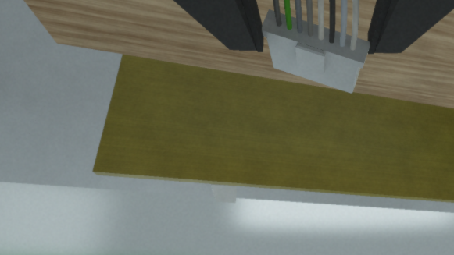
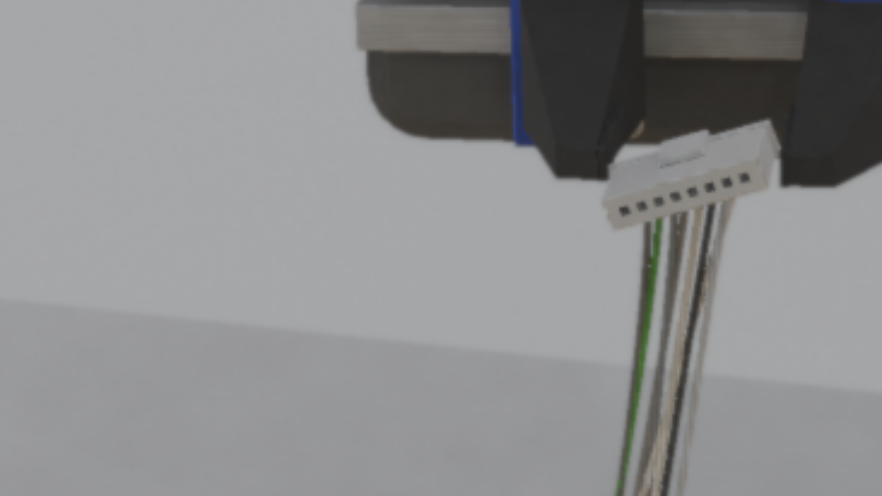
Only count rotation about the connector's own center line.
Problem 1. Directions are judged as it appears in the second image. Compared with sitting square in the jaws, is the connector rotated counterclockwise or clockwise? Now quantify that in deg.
19 degrees counterclockwise

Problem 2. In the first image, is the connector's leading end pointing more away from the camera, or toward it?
Away

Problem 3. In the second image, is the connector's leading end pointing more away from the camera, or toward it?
Toward

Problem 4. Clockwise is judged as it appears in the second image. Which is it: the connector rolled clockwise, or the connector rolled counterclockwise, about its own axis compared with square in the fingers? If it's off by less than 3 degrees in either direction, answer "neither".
Counterclockwise
